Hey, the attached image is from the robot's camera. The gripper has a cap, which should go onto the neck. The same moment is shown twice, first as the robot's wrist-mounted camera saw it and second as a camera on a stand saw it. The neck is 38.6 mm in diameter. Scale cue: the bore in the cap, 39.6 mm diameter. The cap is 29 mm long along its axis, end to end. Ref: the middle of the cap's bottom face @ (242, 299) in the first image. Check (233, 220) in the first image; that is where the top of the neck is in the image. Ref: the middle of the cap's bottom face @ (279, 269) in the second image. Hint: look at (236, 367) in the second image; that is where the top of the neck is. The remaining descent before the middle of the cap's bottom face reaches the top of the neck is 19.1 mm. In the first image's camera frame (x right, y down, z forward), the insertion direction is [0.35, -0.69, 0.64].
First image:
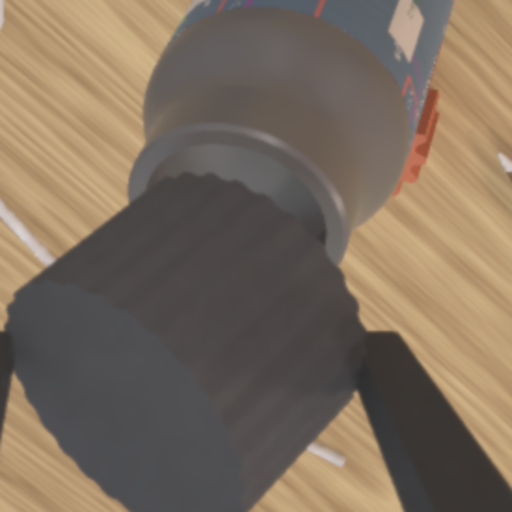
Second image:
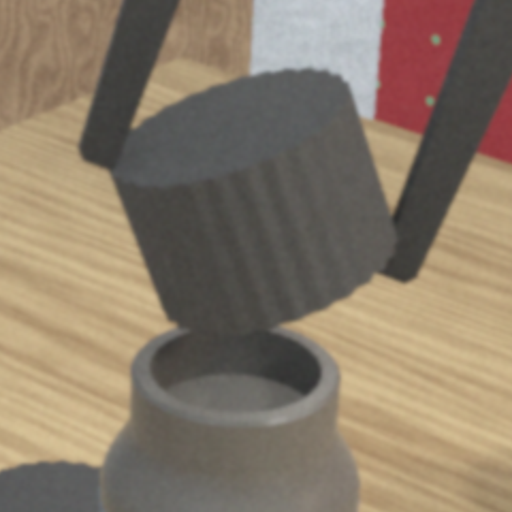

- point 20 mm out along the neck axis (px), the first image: (197, 303)
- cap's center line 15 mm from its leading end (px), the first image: (181, 355)
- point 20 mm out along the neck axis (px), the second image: (241, 270)
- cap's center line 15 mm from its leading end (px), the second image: (253, 196)
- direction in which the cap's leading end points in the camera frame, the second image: [0.29, 0.86, 0.41]
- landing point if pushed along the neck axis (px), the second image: (273, 361)
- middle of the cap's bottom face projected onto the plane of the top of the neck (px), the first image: (275, 218)
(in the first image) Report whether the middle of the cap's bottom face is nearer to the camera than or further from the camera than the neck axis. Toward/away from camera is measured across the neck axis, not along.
nearer
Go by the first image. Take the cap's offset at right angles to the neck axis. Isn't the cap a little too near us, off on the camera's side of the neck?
Yes
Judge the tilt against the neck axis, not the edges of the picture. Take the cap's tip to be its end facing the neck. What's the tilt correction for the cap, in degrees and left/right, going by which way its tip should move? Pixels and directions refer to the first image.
20.4° left
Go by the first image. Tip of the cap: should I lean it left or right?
Left.
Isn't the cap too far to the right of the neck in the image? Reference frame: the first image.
Yes
